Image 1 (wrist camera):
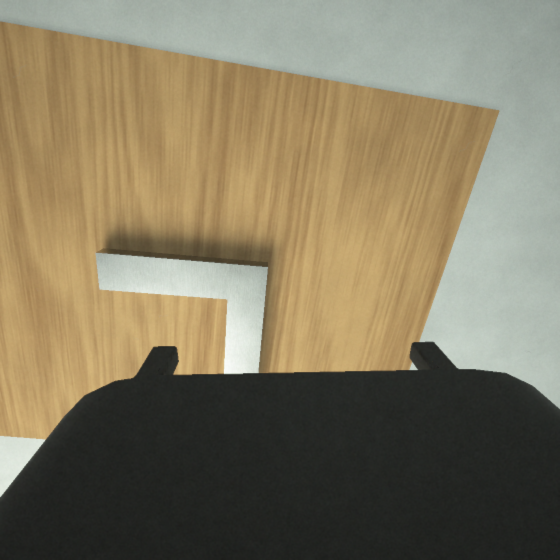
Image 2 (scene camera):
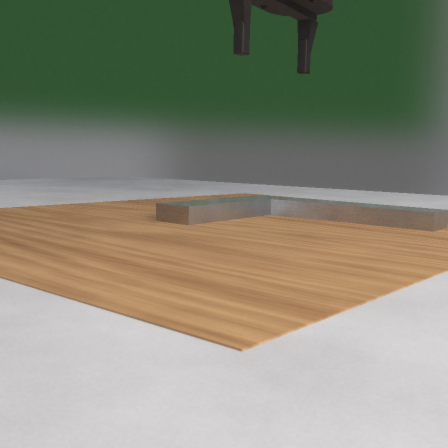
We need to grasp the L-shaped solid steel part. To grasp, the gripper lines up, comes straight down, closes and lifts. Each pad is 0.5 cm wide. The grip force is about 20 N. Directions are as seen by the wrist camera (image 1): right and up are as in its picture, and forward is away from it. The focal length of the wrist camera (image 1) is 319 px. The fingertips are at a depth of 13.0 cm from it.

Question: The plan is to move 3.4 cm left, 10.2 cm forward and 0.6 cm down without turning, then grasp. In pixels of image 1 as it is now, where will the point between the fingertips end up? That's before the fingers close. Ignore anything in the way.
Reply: (241, 329)

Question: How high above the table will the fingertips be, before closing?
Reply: 1.8 cm

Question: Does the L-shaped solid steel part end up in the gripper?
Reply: No.

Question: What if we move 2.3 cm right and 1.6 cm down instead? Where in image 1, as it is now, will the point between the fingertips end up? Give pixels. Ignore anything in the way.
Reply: (350, 390)

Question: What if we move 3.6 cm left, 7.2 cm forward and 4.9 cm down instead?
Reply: (232, 403)

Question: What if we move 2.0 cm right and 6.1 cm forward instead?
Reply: (323, 329)

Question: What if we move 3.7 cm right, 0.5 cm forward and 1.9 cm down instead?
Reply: (381, 395)
